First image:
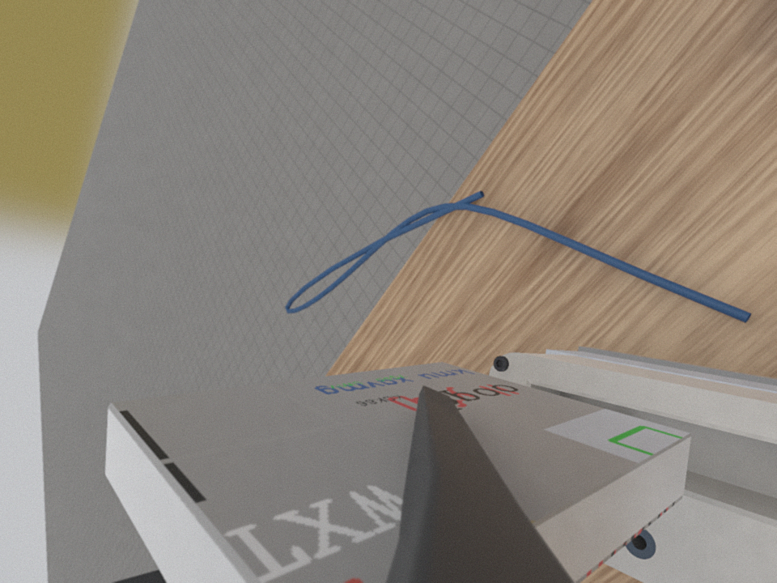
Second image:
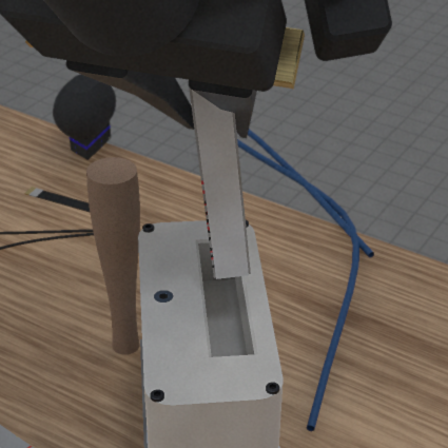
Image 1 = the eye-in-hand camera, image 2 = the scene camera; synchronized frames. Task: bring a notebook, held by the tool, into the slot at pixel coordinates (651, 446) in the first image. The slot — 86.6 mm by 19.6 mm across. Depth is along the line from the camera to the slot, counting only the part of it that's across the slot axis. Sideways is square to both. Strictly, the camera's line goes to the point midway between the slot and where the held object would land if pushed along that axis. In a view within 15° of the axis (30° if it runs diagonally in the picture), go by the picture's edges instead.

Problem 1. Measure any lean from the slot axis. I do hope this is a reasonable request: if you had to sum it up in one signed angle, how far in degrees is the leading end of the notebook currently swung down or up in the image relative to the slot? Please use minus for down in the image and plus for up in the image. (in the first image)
+4.2°

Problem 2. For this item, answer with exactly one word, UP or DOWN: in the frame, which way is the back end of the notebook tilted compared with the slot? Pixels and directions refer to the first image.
DOWN

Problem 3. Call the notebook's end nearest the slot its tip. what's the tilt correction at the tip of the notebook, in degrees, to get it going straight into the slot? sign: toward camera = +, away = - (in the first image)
-4.1°

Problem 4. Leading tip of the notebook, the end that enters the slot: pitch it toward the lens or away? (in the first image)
Away

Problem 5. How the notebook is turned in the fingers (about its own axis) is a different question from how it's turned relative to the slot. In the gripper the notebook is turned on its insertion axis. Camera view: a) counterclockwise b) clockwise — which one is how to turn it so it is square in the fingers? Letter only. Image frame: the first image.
b

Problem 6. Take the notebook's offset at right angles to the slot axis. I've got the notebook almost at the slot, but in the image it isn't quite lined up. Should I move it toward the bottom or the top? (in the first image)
bottom

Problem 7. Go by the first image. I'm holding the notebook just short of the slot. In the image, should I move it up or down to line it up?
down

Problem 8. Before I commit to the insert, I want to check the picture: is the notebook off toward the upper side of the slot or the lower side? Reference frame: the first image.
It's off toward the upper side in the picture.

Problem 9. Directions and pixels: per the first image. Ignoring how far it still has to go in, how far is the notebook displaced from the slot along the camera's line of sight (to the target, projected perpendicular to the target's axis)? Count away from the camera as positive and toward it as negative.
+22.7 mm

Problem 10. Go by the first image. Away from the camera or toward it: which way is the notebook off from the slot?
away
